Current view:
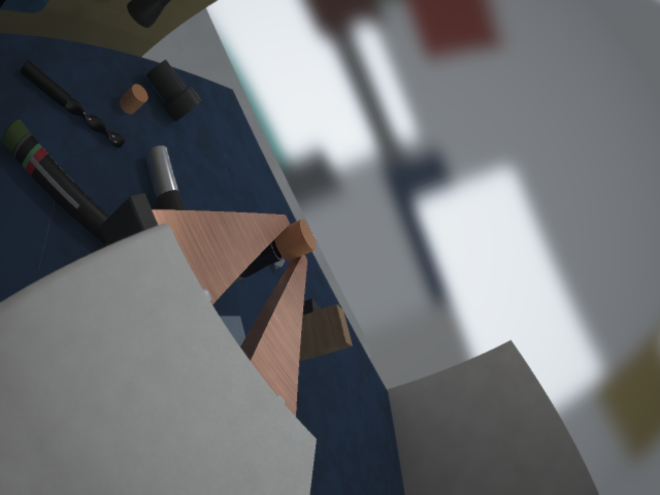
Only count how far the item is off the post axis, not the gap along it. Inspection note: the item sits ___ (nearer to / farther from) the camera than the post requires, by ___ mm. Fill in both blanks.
Nearer to, 6.8 mm
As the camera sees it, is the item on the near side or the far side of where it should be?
the near side
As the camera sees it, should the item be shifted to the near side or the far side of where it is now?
the far side
